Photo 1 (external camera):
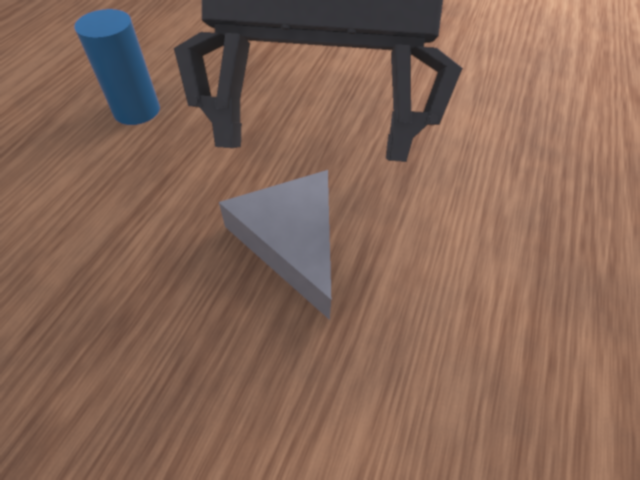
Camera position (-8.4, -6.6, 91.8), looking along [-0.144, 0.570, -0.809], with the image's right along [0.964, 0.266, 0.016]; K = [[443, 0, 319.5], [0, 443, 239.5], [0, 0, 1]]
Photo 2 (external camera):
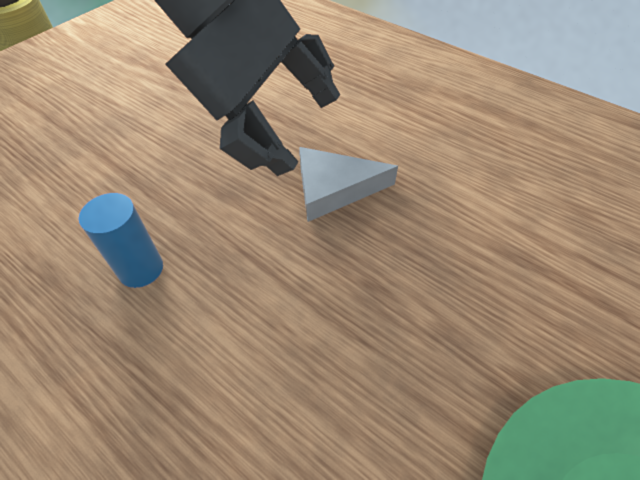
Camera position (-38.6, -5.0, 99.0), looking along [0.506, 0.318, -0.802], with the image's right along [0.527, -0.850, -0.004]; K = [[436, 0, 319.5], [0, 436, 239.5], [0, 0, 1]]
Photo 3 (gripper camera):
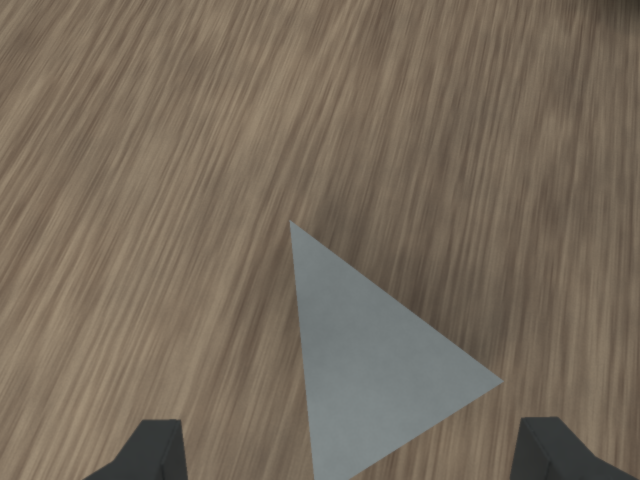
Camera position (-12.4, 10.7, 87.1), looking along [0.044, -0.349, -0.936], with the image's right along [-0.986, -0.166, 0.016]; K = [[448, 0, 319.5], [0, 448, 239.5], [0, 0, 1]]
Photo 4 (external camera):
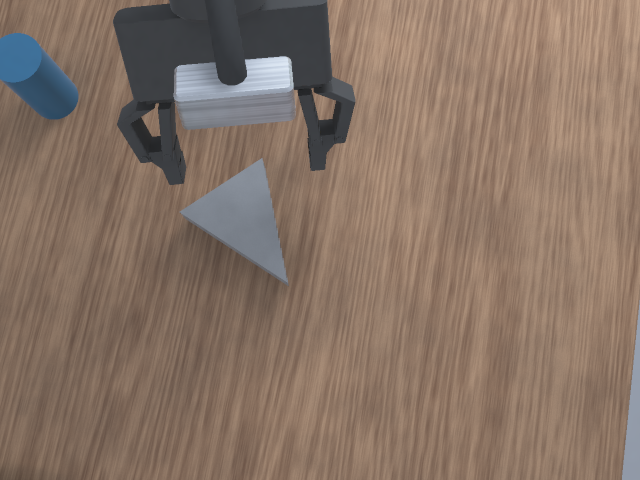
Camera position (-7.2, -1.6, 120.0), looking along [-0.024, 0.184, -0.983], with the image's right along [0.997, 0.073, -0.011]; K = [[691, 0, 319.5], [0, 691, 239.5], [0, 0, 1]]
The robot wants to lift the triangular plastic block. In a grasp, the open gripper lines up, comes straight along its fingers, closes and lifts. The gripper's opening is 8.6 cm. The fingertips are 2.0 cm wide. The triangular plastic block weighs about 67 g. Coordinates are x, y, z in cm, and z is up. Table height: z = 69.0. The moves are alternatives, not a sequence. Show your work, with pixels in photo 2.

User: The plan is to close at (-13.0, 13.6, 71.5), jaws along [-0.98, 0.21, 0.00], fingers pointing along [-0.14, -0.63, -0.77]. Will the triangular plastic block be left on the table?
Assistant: Open fingertips: (261, 168) and (327, 123)
Their height above the table: 2.5 cm
Way in: clear.
Between the pads: nothing. They close 0.3 cm short of it.
Answer: Yes.

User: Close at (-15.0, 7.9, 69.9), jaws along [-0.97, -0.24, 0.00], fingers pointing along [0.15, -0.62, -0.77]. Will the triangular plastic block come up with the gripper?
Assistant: Open fingertips: (323, 229) and (350, 162)
Their height above the table: 0.9 cm
Way in: clear.
The fingers overlap it by 2.8 cm from their tips.
Width at the pads: 6.6 cm
Once gripped, the pads press on it head-on.
Weight: about 67 g
Center of mass: (334, 180)
The pads can hold that.
Answer: Yes

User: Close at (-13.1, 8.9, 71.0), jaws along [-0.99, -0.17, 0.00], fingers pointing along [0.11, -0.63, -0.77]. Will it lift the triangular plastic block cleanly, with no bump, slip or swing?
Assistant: Open fingertips: (321, 200) and (354, 139)
Their height above the table: 2.0 cm
Way in: a finger hits the triangular plastic block at (305, 193).
Answer: No.

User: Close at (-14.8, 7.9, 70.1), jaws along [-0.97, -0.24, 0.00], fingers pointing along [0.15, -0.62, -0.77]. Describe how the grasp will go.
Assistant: Open fingertips: (324, 226) and (351, 159)
Their height above the table: 1.1 cm
Way in: clear.
The fingers overlap it by 2.6 cm from their tips.
Width at the pads: 6.6 cm
Once gripped, the pads press on it head-on.
Weight: about 67 g
Center of mass: (334, 180)
The pads can hold that.
Answer: It's held firmly, and lifts cleanly.

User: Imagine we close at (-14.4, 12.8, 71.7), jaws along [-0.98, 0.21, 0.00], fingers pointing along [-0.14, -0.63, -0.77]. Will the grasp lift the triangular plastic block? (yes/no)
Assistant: Open fingertips: (259, 179) and (327, 132)
Their height above the table: 2.7 cm
Way in: clear.
The fingers overlap it by 0.2 cm from their tips.
They meet a corner or a slope.
That's too steep for friction to hold.
Answer: no

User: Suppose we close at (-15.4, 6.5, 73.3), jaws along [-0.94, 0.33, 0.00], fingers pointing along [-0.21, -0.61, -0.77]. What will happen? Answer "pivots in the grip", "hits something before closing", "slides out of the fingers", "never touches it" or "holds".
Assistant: Open fingertips: (309, 199) and (387, 152)
Their height above the table: 4.3 cm
Way in: clear.
Between the pads: nothing. They close 1.6 cm short of it.
Answer: never touches it
